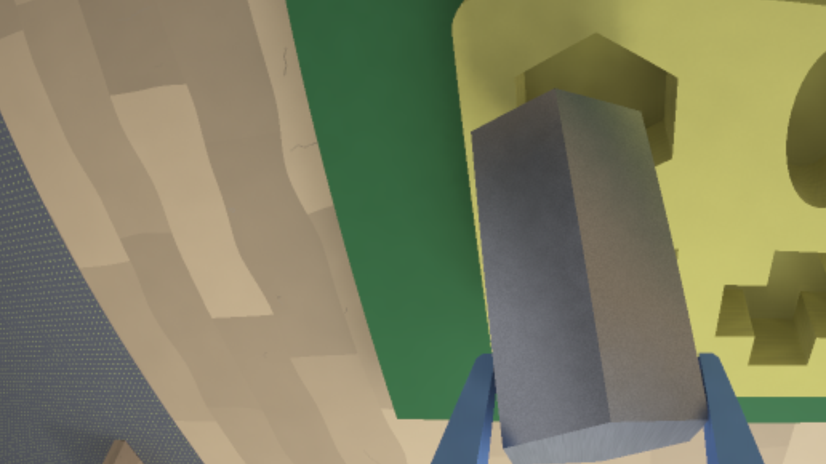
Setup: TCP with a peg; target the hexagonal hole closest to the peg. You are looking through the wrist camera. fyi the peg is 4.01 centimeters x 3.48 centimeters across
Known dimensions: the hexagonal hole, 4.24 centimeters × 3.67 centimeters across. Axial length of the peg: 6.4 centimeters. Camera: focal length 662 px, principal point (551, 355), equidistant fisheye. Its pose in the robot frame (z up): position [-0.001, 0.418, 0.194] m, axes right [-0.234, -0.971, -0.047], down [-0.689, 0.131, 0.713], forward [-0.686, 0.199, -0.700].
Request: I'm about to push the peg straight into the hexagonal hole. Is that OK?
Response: Not yet. Tilt the peg's tail end 10 degrees left and 27 degrees toward the camera, pivoting on its tip. Shift the peg 8.4 mm right and 1.0 mm toward the camera. Then slide it straight in.
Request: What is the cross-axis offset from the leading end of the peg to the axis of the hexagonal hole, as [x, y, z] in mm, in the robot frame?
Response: [-1.1, -8.4, 0.0]
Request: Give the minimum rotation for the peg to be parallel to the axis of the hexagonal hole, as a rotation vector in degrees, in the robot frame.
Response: [-4, 28, 0]
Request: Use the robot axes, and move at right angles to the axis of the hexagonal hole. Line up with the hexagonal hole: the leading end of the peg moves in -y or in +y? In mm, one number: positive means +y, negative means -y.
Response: -8.4
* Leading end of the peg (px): (557, 148)
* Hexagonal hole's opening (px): (596, 118)
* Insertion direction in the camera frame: [0.05, -0.71, 0.70]
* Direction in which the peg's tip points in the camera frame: [-0.13, -0.94, 0.31]
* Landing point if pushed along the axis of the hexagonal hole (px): (560, 120)
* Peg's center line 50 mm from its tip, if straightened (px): (544, 299)
